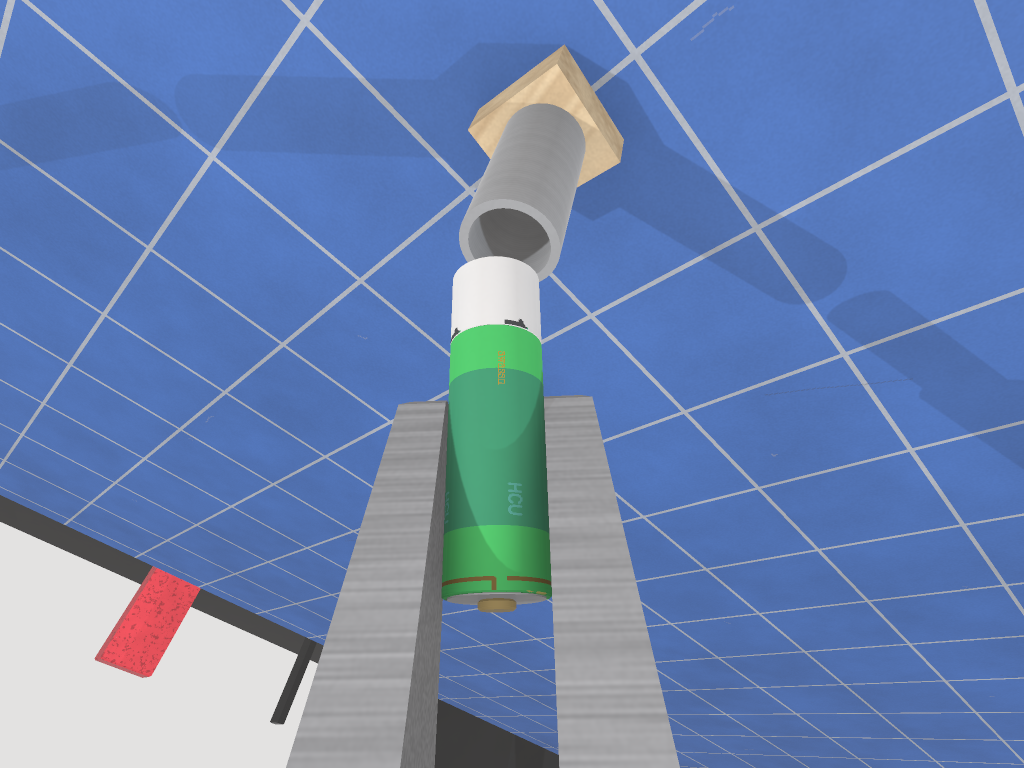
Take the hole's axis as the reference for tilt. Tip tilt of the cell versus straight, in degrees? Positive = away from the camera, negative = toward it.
-12°
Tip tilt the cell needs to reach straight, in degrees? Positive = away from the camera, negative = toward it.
+12°
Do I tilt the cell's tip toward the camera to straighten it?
No.
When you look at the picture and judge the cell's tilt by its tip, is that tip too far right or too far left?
The tip is too far left.
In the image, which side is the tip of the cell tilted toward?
Left
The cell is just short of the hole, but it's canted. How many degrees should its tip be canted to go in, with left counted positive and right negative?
-16°
